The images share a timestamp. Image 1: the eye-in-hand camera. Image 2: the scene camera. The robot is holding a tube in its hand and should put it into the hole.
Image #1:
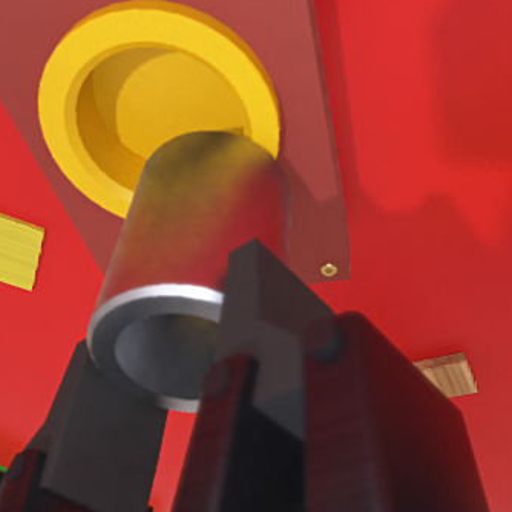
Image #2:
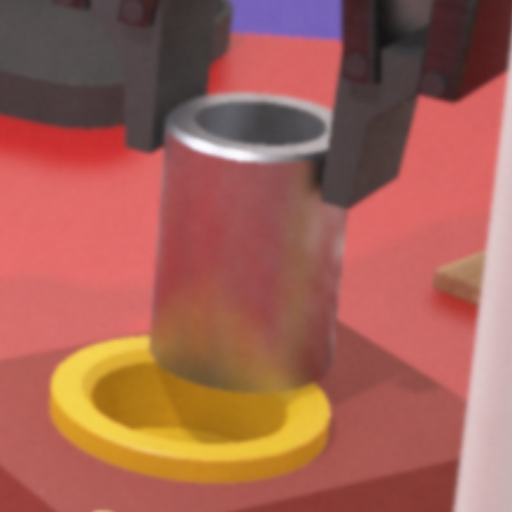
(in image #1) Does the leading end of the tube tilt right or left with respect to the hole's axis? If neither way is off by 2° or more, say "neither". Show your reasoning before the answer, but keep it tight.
Leading end at (214, 199)
30 mm back along its center line: (198, 288)
If it were straight, that would be at (196, 290)
The difference has a component of 0.3 px right
At about 4.94 px/mm, that's 0.3 / 4.94 = 0.1 mm
Its rear end leans asin(0.1 / 30) = 0° that way
Answer: neither

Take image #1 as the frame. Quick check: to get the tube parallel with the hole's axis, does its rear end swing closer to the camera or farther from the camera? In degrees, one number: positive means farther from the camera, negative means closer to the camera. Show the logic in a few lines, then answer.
If it were straight, the tube would be seen about 38° from end-on
It's seen about 37° from end-on
Its rear end leans 38 - 37 = 1° closer to the camera, so its leading end points farther from the camera
Answer: +1

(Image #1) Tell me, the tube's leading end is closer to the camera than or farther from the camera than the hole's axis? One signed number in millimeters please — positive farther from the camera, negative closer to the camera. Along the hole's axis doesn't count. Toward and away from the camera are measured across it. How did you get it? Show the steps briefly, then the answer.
Image #1: leading end at (214, 199), hole at (157, 136)
Image #2: leading end at (240, 353), hole at (190, 394)
Let g be the gap along the axis, d the offset away from image #1's camera, and s the offset to the right in image #1
s ≈ 16.0 mm
In image #1 it looks 8.8 mm out along the axis: 0.56 g + 0.82 d - 0.09 s = 8.8
In image #2 it looks 9.2 mm out along the axis: 0.9 g + 0.06 d + 0.43 s = 9.2
Solving: g = 1.8 mm, d = 11.2 mm
Answer: +11.2
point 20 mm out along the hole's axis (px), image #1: (139, 191)
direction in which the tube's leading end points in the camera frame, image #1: [0.10, -0.73, 0.68]
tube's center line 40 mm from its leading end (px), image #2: (257, 164)
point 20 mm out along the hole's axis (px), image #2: (200, 299)
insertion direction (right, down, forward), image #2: [-0.05, 0.93, 0.38]
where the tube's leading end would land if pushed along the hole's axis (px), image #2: (239, 361)
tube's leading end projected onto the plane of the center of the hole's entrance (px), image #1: (215, 194)
